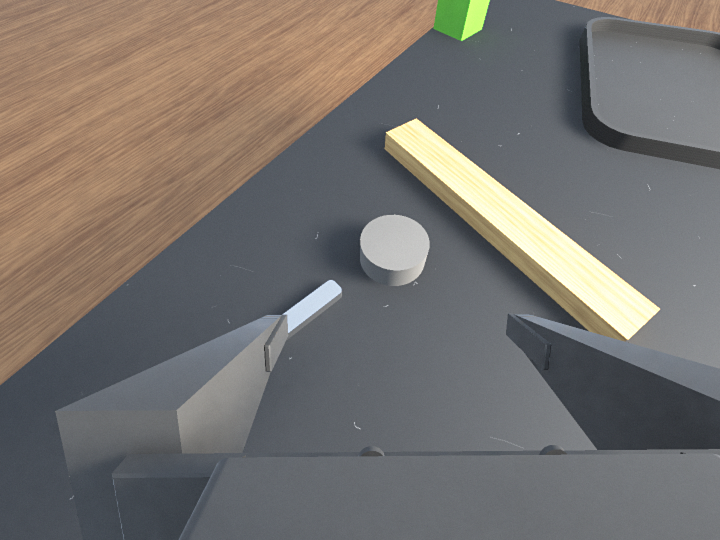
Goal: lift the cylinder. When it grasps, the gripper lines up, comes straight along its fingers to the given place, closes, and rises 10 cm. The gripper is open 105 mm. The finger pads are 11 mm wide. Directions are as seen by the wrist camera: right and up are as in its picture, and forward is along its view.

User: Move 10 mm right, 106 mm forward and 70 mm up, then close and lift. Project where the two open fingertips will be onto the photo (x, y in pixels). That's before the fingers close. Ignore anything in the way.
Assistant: (329, 214) and (463, 214)

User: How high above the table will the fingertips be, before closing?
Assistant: 36 mm

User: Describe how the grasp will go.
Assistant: The fingers miss it, and close on air.
